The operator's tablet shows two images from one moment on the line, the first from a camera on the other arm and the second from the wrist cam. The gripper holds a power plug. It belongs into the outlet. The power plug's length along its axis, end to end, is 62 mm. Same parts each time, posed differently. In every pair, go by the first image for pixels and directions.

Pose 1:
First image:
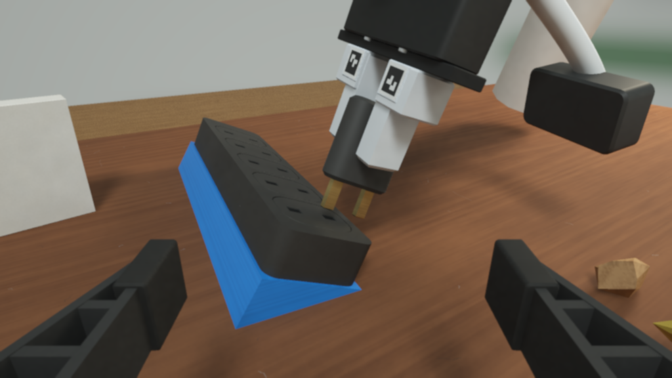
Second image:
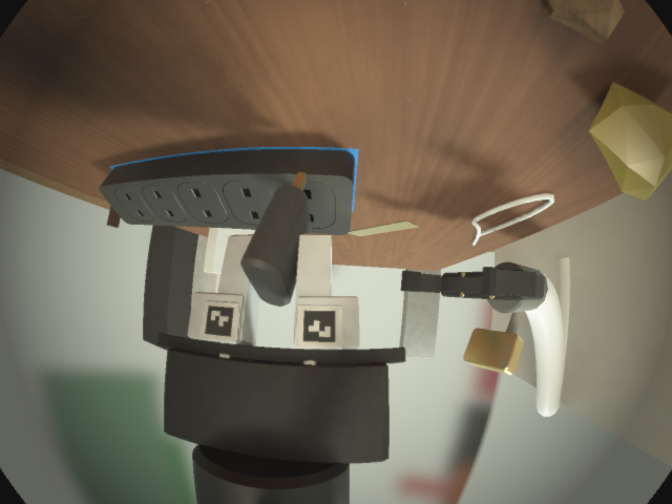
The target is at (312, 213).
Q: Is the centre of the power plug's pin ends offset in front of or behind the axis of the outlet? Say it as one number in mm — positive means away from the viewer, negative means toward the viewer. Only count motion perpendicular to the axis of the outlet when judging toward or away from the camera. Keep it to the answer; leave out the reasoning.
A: 10
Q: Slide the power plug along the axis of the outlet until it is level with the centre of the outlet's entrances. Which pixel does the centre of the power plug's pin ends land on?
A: (339, 220)
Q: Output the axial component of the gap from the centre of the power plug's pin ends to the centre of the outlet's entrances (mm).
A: 5

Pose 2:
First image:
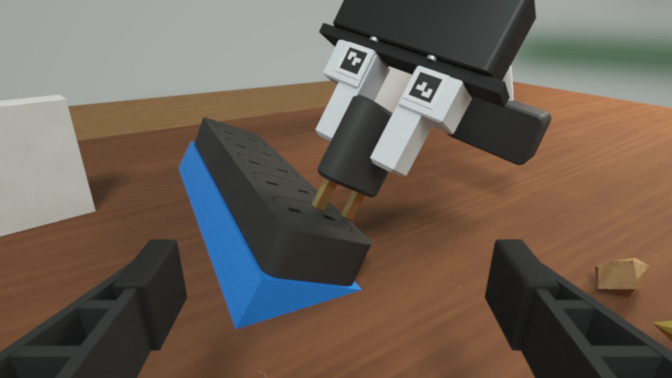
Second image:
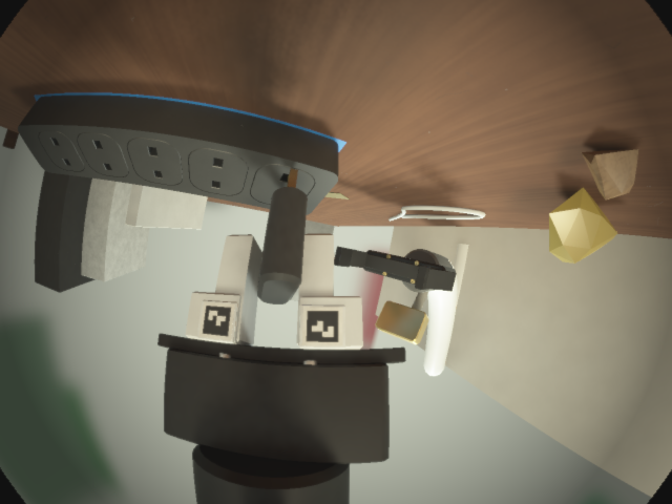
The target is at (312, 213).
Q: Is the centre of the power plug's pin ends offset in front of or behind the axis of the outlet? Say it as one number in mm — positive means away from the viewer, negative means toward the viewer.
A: 3
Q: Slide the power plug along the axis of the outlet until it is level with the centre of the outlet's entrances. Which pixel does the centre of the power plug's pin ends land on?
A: (329, 219)
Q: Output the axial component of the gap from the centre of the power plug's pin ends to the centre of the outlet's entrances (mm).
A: 4
